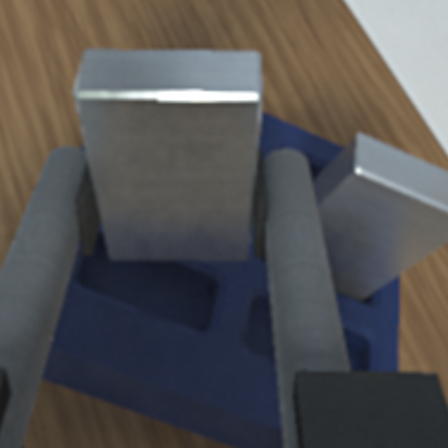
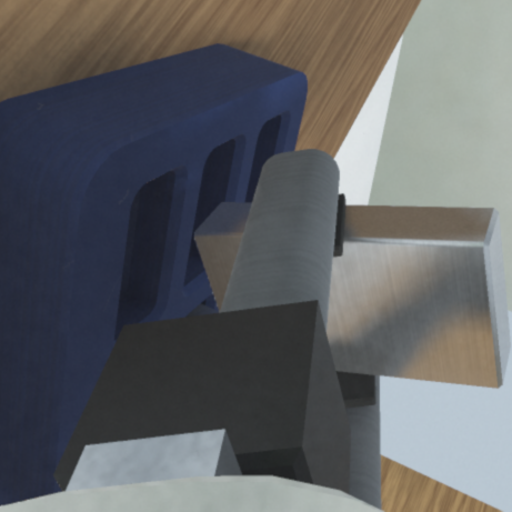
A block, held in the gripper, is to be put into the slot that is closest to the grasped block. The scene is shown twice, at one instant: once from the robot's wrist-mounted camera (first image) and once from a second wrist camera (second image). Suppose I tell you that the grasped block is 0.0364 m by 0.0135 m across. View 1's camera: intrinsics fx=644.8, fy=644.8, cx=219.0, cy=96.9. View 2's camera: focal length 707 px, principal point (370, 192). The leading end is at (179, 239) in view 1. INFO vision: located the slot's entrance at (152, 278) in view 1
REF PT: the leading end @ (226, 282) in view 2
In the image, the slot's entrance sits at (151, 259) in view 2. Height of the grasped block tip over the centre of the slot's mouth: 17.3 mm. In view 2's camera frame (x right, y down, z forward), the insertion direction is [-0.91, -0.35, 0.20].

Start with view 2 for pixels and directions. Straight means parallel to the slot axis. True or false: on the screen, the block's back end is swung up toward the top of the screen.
True
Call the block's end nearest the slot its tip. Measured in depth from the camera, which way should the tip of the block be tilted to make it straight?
Toward the camera
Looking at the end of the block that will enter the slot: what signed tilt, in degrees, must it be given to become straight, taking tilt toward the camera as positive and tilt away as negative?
13°
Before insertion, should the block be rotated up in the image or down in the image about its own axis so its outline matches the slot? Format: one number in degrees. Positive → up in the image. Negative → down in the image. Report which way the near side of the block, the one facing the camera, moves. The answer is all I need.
12
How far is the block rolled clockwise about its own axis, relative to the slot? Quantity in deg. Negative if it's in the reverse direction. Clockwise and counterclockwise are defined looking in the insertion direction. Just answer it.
-12
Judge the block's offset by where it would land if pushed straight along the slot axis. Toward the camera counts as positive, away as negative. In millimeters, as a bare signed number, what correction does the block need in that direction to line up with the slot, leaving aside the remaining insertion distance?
5
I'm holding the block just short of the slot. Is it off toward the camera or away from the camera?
It's off away from the camera.
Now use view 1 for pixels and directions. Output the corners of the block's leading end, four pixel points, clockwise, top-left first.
(117, 219), (244, 220), (245, 259), (112, 258)
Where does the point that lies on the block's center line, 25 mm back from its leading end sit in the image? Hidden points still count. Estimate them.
(176, 184)
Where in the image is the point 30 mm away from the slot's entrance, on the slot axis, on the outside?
(187, 232)
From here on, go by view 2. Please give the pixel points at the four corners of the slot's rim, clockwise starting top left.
(137, 195), (184, 170), (162, 312), (117, 348)
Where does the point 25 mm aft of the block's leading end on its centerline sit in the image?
(326, 289)
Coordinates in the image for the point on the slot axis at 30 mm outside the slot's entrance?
(267, 310)
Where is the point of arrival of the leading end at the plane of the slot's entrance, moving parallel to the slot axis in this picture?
(162, 255)
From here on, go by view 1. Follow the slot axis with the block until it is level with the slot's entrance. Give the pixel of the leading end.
(160, 264)
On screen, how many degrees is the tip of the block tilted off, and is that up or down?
4°, down
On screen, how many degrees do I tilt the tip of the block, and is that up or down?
4°, up
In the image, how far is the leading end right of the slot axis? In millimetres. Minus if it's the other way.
2
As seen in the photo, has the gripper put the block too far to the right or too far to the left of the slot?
It has put it too far to the right.
